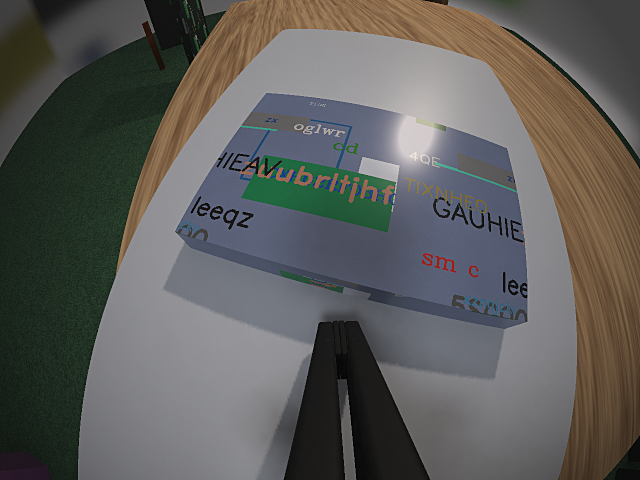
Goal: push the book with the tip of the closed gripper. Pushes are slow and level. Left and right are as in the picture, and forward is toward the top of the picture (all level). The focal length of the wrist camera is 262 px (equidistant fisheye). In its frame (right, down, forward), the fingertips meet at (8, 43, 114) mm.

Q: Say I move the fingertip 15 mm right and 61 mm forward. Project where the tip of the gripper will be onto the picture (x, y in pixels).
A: (363, 217)

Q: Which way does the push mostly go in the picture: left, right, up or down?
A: up

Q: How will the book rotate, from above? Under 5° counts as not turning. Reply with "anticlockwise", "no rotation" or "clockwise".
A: no rotation

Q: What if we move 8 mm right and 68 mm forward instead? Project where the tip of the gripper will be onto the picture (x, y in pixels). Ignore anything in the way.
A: (349, 206)

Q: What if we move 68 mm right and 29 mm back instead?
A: (475, 379)
